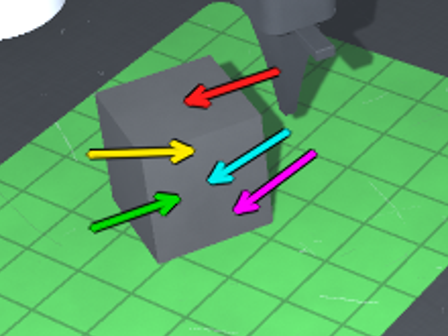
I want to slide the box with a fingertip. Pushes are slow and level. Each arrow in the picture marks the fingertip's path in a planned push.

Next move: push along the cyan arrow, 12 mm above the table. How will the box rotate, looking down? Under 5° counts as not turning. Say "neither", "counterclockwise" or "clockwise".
neither
